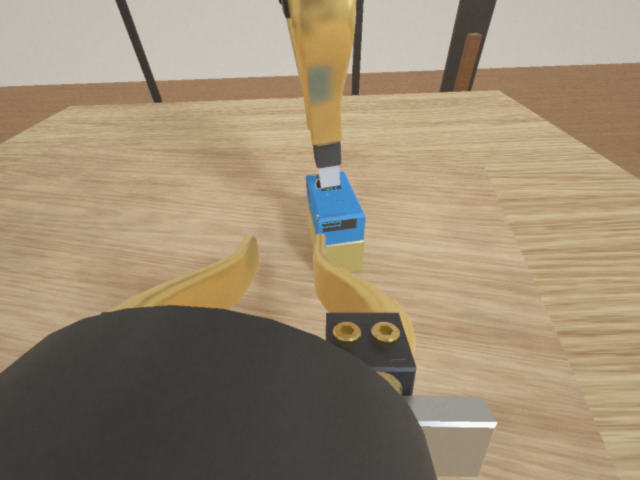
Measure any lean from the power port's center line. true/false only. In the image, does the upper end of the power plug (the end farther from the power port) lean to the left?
true
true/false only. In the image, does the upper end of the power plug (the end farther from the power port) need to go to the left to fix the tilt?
false
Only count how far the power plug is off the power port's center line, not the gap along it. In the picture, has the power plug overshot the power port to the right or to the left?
It has overshot to the right.
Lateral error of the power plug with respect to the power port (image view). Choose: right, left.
Right
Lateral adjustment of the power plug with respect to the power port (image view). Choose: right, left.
Left
